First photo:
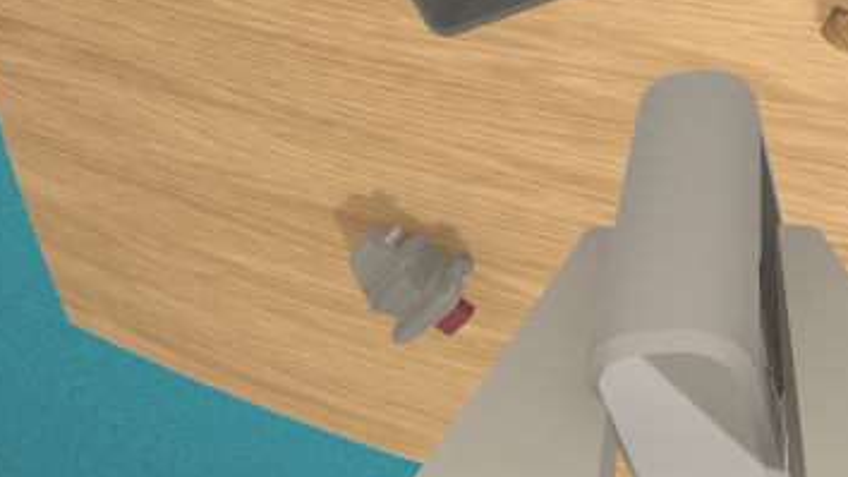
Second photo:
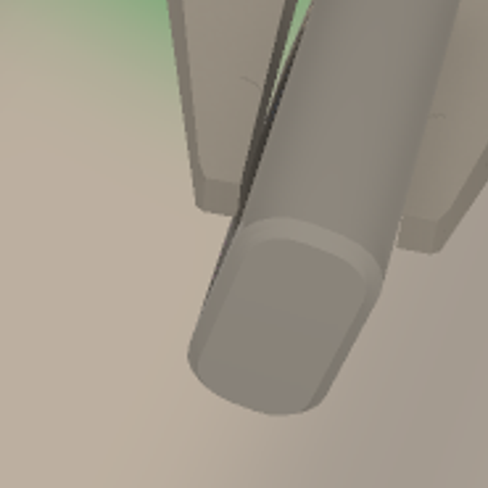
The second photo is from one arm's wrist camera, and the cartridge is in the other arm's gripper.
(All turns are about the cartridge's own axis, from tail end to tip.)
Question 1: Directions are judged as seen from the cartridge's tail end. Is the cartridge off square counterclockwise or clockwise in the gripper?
counterclockwise
